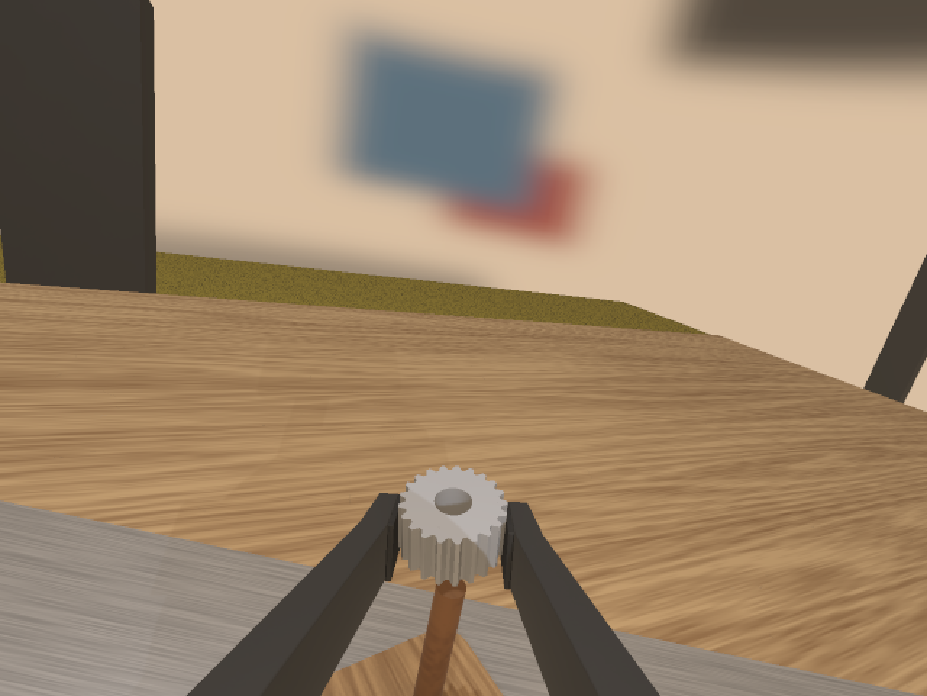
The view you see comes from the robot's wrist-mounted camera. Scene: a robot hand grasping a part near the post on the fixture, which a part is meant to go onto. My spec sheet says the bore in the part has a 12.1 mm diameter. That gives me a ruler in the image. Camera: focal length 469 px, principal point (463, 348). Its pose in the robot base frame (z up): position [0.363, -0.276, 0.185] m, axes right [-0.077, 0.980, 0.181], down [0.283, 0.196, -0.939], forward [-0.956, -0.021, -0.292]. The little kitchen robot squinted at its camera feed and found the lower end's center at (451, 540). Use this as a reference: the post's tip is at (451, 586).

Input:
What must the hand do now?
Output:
Tilt the part's rear end 6° right and 8° to the far side, pivoting on its lower end. Move the part 3.3 mm right. Then slide it straight on.
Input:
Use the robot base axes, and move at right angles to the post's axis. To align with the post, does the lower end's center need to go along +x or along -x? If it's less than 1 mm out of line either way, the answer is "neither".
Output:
neither
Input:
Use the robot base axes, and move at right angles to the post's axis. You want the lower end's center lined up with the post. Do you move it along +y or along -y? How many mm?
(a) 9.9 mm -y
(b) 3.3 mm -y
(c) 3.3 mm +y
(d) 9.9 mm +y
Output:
c
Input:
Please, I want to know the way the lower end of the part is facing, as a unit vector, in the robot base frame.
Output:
[-0.14, 0.12, -0.98]
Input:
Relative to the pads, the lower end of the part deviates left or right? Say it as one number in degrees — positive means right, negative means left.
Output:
0
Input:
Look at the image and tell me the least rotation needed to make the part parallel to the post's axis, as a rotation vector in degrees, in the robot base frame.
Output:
[-7, -8, 0]
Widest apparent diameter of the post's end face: 31 px
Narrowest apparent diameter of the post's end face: 24 px
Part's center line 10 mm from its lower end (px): (452, 517)
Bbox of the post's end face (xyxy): [436, 574, 466, 598]
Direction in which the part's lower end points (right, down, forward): [-0.05, 0.91, 0.42]
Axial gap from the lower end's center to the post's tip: 18.2 mm
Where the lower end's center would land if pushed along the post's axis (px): (441, 584)
